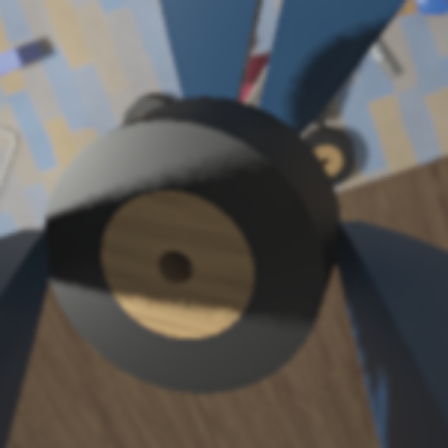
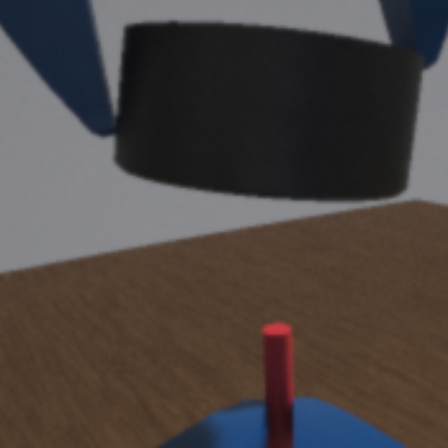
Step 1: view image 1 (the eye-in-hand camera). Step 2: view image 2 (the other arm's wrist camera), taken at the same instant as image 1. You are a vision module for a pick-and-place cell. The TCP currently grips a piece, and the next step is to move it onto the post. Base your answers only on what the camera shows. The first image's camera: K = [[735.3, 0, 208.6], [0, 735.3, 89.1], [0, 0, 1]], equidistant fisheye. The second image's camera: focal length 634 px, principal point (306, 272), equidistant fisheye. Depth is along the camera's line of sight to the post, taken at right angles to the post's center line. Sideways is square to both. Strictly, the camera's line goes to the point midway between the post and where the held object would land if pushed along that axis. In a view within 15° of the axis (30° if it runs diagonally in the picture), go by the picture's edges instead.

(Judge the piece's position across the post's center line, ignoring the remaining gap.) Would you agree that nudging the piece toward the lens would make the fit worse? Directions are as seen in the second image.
Yes

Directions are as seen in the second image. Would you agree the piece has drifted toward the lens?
Yes

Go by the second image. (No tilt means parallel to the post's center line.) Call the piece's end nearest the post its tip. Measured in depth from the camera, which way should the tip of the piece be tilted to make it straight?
Away from the camera

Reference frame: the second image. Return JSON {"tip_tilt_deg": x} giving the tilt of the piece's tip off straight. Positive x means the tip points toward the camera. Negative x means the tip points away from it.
{"tip_tilt_deg": 2}

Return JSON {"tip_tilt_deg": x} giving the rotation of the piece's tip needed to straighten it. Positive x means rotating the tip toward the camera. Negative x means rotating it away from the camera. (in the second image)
{"tip_tilt_deg": -2}

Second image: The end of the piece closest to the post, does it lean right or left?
It leans left.

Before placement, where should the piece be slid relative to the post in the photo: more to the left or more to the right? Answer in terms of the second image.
It should be slid more to the right.

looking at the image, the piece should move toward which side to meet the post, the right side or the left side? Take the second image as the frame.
the right side

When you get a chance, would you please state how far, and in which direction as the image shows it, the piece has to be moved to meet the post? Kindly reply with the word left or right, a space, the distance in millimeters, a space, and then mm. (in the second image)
right 1.8 mm
